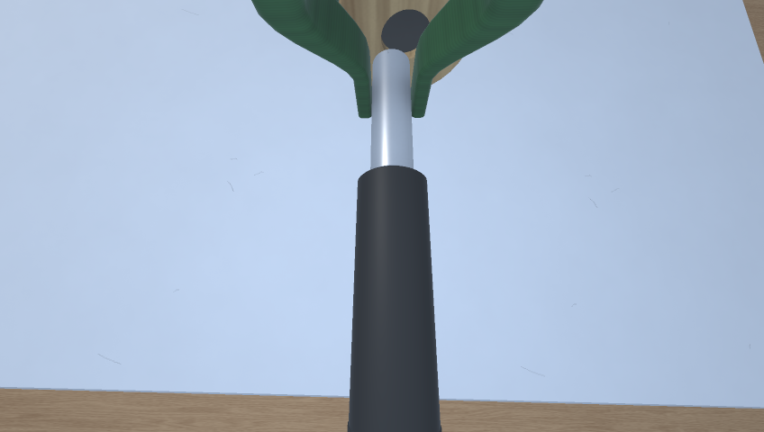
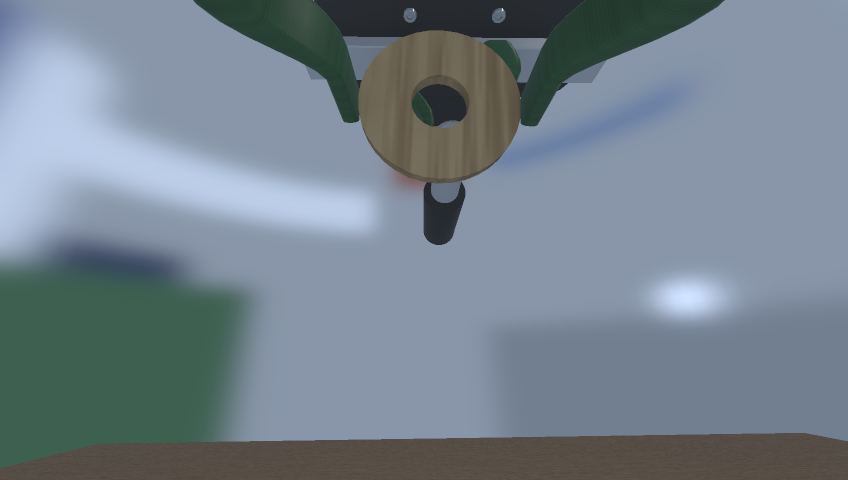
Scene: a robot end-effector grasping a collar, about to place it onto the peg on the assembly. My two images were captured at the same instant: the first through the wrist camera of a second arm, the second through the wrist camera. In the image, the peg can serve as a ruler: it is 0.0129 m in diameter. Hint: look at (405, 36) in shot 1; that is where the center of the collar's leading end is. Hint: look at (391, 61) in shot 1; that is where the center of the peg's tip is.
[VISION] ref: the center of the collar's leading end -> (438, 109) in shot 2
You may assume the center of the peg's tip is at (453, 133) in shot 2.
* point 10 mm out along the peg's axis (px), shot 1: (390, 40)
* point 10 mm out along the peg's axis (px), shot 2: (456, 113)
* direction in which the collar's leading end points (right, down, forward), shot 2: [-0.03, 0.17, 0.98]
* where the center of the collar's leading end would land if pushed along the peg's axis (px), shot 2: (437, 124)
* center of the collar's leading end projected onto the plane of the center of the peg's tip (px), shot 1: (406, 52)
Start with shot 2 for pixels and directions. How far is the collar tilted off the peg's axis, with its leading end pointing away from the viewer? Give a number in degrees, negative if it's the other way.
5
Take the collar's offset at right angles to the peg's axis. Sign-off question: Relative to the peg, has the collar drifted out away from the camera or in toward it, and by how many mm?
Out away from the camera, 3 mm
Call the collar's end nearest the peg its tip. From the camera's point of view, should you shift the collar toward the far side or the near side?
The near side
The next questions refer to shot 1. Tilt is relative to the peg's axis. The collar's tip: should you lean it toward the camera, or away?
away
